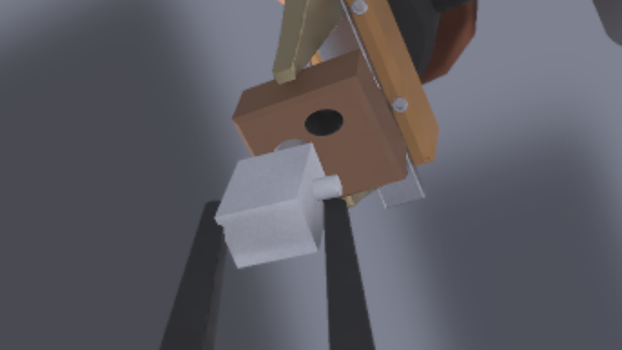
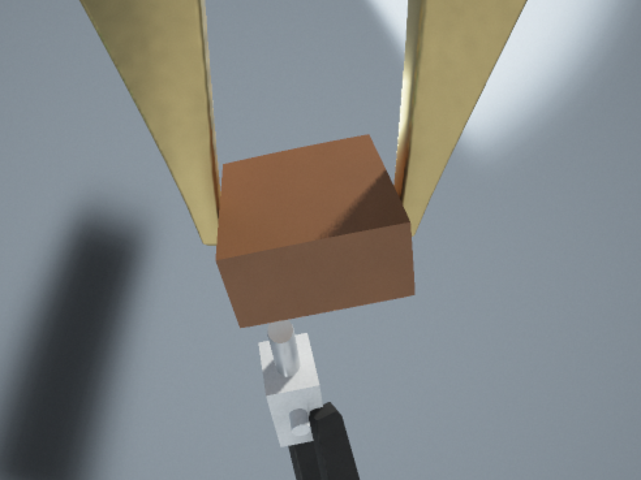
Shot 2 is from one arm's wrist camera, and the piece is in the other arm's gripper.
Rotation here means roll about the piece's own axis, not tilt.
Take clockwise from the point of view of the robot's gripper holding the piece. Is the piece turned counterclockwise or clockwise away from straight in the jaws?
Counterclockwise
